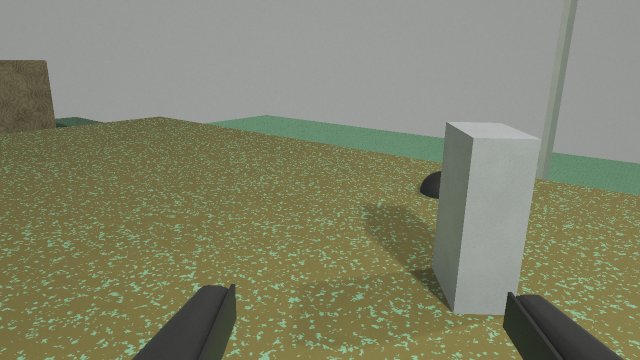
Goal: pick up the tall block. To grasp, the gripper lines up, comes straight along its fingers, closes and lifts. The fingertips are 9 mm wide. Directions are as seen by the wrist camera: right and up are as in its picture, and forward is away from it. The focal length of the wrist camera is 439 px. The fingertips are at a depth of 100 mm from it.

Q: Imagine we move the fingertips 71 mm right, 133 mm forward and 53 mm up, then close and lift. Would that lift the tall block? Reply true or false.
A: true

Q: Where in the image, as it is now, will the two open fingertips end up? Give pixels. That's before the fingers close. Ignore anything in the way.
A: (417, 132) and (533, 134)

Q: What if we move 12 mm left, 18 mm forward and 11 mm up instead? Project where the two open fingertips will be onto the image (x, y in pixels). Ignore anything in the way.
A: (204, 243) and (430, 249)

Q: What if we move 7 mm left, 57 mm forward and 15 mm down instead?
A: (247, 298) and (418, 303)

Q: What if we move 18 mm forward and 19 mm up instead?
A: (246, 214) and (475, 220)
